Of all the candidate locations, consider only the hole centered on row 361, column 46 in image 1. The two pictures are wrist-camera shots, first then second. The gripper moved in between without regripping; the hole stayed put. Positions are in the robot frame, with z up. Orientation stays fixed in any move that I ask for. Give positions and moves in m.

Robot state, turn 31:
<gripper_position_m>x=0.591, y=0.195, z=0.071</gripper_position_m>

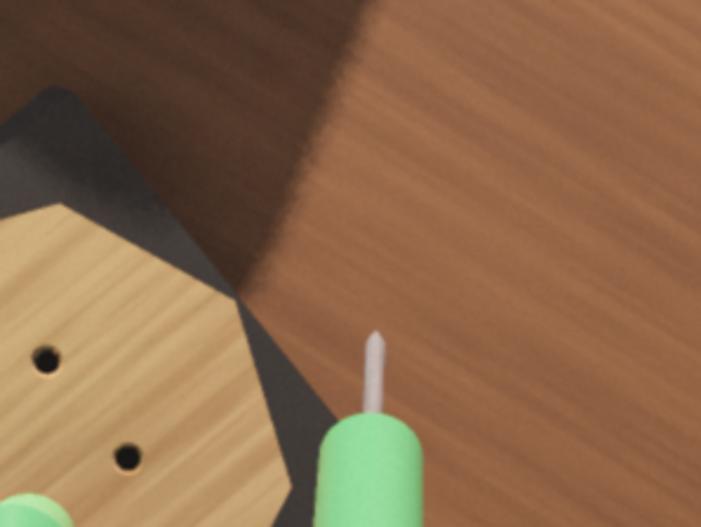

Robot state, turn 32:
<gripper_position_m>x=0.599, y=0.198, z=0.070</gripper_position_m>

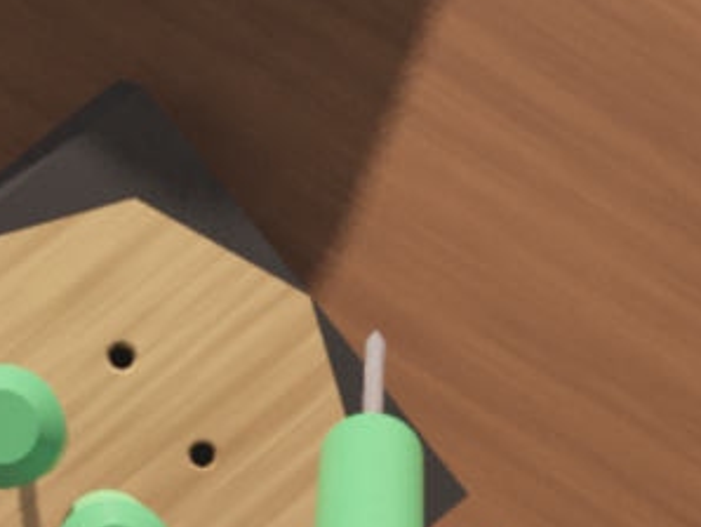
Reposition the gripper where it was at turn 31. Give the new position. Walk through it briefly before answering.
Now at x=0.599, y=0.198, z=0.070
Move by x=-0.008, y=-0.003, z=0.001
x: 0.599 - 0.008 = 0.591
y: 0.198 - 0.003 = 0.195
z: 0.070 + 0.001 = 0.071
=> x=0.591, y=0.195, z=0.071
